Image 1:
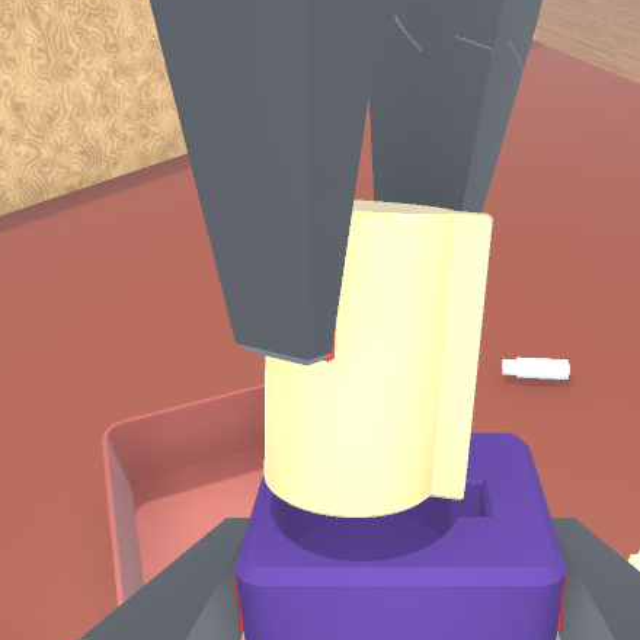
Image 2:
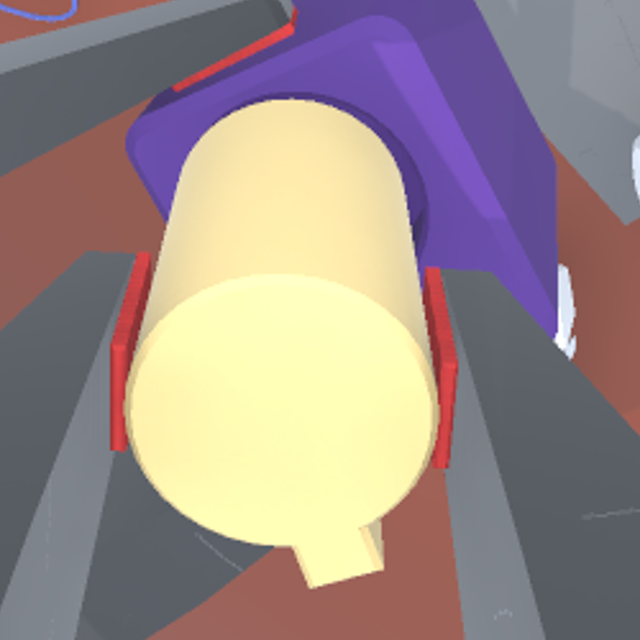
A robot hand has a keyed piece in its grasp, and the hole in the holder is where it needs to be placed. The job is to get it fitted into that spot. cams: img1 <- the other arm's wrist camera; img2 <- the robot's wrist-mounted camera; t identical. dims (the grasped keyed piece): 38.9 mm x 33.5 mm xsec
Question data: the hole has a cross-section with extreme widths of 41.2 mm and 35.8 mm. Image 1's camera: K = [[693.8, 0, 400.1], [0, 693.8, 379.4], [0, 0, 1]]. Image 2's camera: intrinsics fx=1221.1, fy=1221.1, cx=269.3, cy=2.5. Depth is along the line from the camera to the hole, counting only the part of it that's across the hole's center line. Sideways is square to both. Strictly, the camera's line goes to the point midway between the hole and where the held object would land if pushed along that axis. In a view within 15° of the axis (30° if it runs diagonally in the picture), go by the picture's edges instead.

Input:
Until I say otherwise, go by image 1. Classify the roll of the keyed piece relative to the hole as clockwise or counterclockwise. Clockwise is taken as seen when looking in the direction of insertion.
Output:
clockwise
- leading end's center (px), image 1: [351, 478]
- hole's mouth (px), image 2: [303, 208]
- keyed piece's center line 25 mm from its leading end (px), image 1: [357, 354]
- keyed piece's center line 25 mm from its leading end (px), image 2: [286, 290]

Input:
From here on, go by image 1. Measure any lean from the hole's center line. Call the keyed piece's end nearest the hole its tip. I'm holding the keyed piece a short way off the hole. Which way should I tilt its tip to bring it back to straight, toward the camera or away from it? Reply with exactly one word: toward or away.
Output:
away

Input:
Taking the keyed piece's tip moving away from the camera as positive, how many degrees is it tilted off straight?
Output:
-9°
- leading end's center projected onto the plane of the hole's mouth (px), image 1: [352, 495]
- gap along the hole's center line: 4.2 mm
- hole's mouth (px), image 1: [366, 496]
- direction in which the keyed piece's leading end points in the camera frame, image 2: [0.04, -0.28, 0.96]
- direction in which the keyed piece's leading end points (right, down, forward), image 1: [-0.07, 0.95, 0.30]
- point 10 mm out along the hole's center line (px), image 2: [290, 240]
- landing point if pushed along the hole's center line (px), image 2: [295, 191]
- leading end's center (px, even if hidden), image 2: [290, 204]

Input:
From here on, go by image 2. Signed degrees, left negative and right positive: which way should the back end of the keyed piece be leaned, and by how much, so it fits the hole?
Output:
-9°

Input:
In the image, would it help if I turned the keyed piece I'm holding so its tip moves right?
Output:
Yes

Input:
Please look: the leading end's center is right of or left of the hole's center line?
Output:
left

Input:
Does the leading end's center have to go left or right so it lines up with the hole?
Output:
right
